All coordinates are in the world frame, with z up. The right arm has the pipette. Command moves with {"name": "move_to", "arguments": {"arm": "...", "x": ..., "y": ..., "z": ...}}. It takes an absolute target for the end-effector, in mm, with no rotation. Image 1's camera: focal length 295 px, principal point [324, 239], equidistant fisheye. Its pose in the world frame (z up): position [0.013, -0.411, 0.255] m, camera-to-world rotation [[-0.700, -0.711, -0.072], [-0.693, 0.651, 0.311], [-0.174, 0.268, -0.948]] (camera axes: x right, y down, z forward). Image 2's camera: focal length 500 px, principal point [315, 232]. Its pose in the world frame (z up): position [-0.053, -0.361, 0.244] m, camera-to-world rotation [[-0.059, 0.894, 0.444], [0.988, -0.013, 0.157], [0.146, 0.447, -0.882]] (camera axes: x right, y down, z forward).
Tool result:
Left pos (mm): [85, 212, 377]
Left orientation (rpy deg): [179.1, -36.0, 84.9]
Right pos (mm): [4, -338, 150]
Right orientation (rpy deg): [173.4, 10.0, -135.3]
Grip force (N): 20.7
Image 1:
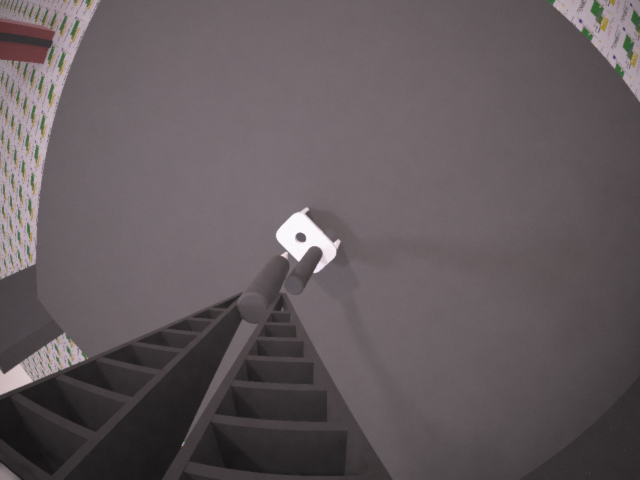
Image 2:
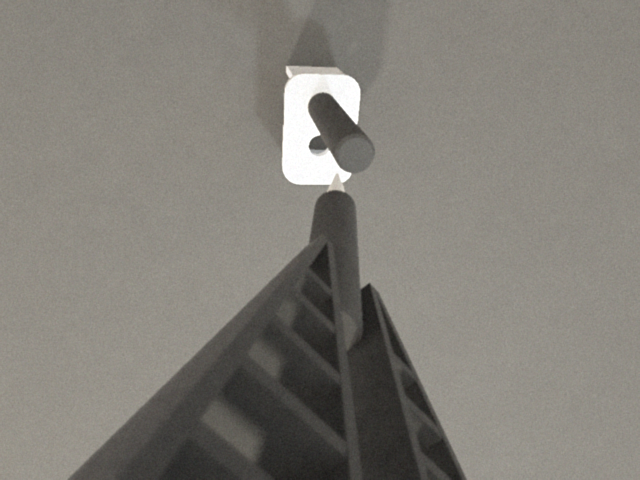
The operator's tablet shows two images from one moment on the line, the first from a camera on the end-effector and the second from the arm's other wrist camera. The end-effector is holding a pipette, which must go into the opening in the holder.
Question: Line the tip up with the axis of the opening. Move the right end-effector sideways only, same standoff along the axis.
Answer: {"name": "move_to", "arguments": {"arm": "right", "x": 4, "y": -339, "z": 150}}
